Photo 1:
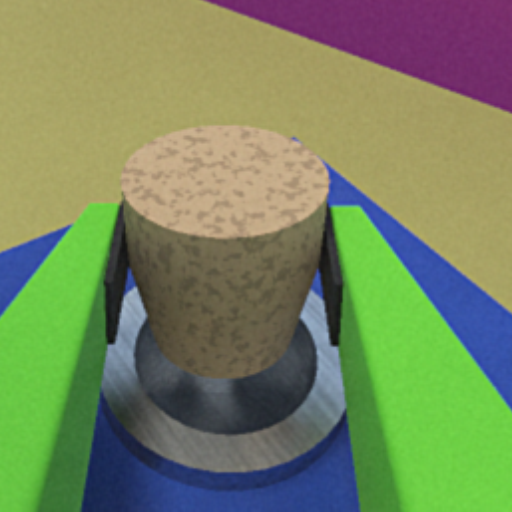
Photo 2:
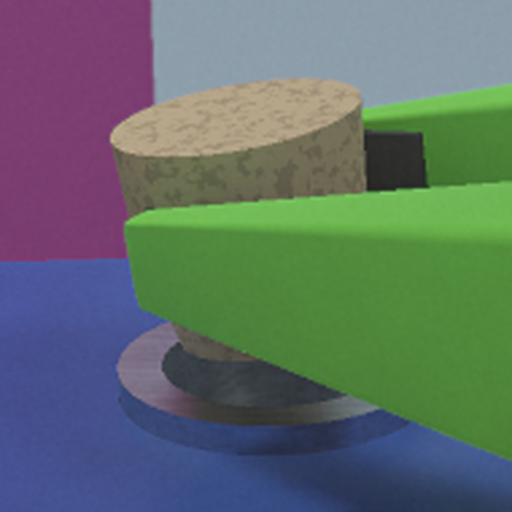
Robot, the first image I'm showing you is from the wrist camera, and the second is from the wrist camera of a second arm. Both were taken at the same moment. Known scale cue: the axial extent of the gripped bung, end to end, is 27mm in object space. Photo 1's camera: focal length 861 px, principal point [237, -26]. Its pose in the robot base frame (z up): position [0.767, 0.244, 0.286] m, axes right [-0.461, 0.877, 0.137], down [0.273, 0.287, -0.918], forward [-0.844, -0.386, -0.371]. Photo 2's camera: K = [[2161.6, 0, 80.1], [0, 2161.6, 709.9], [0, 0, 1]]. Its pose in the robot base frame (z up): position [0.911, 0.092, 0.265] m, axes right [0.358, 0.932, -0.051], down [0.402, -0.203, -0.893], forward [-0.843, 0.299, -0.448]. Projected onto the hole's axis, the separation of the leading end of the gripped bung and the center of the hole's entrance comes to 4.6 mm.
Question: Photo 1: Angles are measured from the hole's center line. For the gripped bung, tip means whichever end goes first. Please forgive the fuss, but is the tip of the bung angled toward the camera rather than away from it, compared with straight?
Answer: Yes
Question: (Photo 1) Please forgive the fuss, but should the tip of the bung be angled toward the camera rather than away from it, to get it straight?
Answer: No
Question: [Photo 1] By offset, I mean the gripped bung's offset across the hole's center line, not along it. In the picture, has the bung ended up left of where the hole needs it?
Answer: Yes
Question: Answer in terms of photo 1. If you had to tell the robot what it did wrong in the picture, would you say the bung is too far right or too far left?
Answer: I'd say it's too far left.
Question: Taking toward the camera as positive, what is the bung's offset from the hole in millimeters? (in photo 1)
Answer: -0.8 mm
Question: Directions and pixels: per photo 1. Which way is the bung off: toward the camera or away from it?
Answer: Away from the camera, 0.8 mm.
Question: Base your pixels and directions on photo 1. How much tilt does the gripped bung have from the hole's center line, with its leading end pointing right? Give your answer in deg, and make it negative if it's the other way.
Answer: 3
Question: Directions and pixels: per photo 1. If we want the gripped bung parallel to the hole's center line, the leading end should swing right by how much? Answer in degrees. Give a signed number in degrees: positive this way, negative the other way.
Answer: -3
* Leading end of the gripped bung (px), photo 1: [223, 326]
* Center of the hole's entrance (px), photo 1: [226, 351]
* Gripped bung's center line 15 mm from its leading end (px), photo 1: [224, 245]
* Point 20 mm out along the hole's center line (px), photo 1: [234, 255]
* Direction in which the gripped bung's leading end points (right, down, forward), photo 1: [-0.02, 0.95, 0.31]
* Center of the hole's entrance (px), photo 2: [275, 360]
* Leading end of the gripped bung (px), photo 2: [265, 327]
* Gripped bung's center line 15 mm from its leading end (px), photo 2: [249, 213]
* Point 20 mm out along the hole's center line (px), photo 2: [273, 209]
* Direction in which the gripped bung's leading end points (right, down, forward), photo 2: [0.18, 0.86, 0.48]
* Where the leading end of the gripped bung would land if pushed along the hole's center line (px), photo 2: [266, 361]
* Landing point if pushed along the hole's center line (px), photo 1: [221, 347]
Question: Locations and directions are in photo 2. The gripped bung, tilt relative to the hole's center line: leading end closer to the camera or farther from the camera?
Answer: Closer
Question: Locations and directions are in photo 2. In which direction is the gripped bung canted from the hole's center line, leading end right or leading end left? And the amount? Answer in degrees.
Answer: 7° right
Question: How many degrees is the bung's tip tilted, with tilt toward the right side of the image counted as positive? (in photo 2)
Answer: 7°
